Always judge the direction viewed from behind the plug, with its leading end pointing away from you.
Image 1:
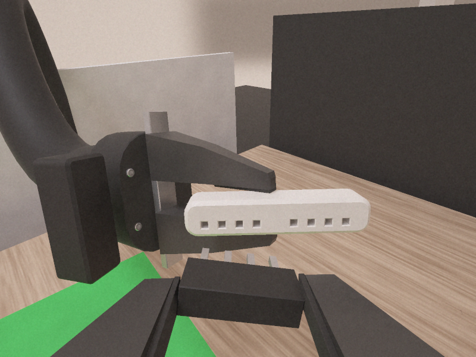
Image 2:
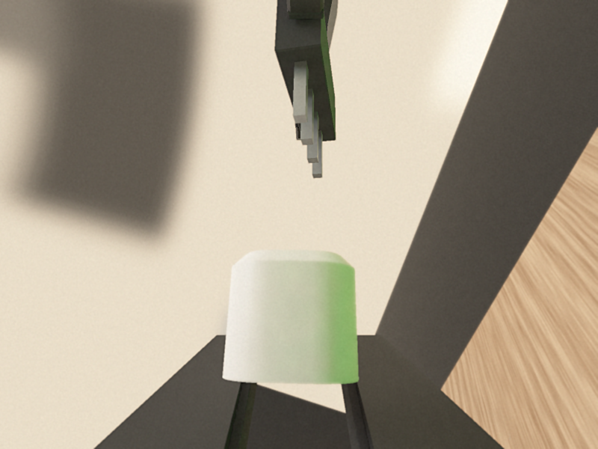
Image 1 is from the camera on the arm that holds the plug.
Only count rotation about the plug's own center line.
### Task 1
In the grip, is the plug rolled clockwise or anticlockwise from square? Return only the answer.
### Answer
Clockwise
